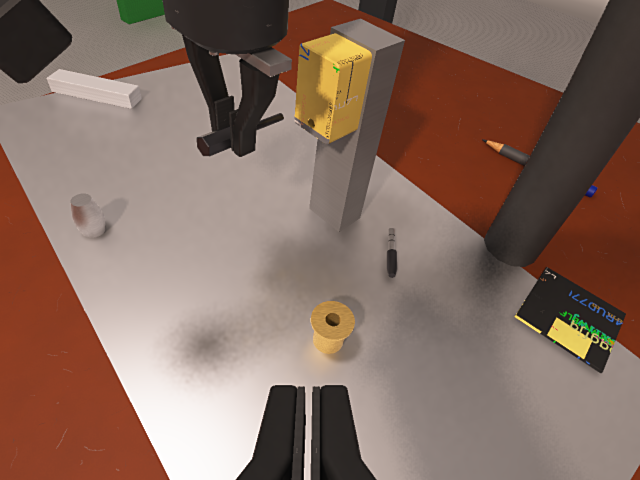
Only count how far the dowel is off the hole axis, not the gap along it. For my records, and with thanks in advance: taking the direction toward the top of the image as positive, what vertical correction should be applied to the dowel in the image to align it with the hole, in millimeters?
-12.7 mm
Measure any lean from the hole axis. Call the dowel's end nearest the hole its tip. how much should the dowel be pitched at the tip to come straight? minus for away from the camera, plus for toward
+4.9°
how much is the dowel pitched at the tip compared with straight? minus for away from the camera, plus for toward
-4.9°
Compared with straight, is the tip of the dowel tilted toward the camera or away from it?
The tip is tilted 4.9° away from the camera.
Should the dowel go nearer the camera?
Yes
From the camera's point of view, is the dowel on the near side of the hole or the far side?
The far side.
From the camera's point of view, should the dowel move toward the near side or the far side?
Toward the near side.
